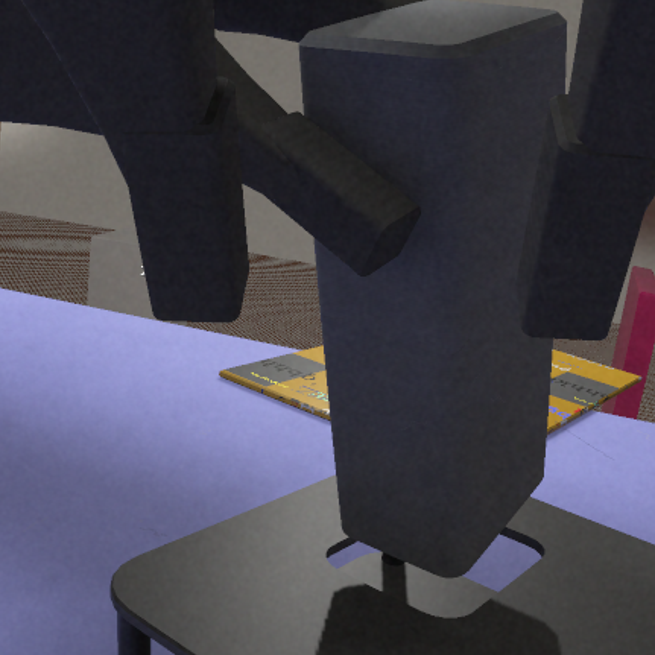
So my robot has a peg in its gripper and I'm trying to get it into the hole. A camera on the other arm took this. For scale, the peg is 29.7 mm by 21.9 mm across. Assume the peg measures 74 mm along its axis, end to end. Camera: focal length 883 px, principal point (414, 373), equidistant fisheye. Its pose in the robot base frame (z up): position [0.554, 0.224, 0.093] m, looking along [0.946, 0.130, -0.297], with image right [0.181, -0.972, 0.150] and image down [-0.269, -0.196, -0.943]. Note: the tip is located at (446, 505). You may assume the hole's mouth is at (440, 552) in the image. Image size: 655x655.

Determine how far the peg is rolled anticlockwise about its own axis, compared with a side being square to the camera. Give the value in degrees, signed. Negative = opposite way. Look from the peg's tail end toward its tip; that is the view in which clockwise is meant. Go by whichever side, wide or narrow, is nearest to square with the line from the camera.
-31

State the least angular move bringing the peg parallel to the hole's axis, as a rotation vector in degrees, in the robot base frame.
[7, 17, 0]

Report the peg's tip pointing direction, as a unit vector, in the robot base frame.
[0.29, -0.12, -0.95]

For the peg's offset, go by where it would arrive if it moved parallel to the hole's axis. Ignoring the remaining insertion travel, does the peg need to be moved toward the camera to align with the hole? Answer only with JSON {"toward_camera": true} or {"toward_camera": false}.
{"toward_camera": false}

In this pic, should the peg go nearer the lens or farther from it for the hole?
Farther

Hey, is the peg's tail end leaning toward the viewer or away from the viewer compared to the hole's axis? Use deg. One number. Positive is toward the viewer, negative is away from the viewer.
16

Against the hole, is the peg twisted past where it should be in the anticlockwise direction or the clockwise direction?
anticlockwise

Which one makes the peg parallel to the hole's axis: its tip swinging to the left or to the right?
Left
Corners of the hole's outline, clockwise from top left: (311, 556), (429, 495), (555, 547), (453, 626)
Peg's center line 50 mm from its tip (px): (442, 204)
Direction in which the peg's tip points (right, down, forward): [0.03, 0.84, 0.54]
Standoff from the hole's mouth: 9.0 mm
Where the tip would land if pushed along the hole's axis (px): (436, 554)
